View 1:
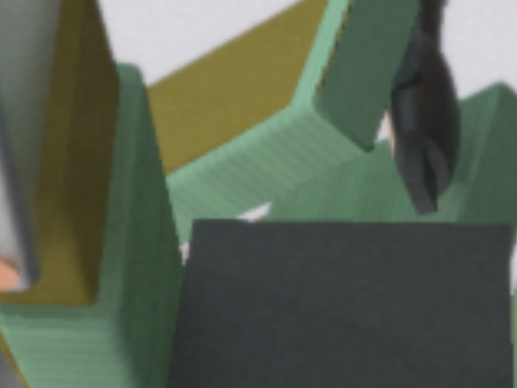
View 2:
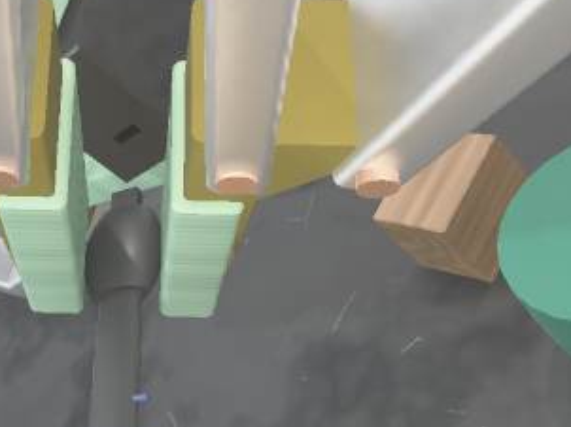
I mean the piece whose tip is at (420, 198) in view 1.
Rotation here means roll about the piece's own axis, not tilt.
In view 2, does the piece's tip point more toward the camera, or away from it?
away
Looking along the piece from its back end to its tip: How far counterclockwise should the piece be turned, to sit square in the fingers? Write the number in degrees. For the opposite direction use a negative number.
-25
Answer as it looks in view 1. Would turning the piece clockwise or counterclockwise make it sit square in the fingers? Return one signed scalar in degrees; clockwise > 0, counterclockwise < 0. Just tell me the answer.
-25
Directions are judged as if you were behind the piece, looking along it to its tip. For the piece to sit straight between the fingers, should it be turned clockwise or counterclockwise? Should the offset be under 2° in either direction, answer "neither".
clockwise
